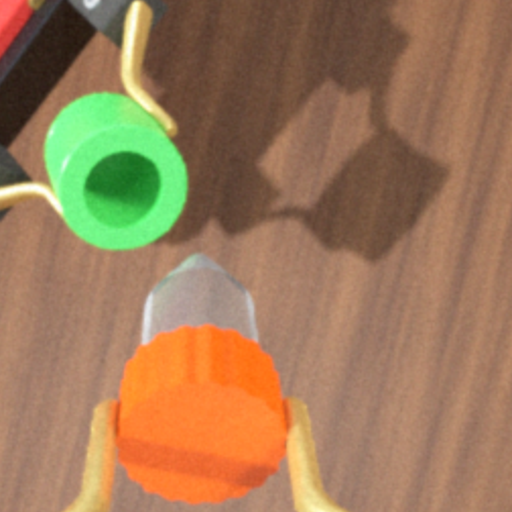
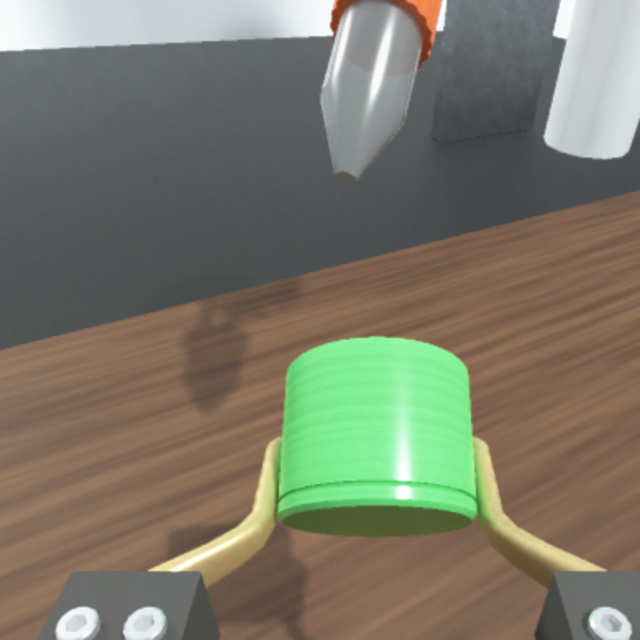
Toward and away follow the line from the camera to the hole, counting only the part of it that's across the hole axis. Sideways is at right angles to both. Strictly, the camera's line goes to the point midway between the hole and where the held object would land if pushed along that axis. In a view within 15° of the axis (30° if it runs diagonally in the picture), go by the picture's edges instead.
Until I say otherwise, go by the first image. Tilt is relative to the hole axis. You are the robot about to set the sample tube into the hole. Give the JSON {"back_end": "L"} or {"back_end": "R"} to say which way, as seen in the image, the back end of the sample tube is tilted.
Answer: {"back_end": "L"}
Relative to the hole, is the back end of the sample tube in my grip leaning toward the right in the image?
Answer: No
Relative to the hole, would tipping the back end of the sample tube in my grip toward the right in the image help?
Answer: Yes
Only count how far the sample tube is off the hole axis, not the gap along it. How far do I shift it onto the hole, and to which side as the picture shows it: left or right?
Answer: 6.7 mm to the left
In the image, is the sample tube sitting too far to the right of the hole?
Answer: Yes
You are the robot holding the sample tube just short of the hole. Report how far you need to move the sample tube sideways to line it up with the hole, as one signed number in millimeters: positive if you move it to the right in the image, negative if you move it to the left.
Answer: -6.7 mm
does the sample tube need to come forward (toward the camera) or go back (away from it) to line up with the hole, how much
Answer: back, 2.0 mm
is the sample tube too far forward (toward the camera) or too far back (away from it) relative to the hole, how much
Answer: too far forward, 2.0 mm
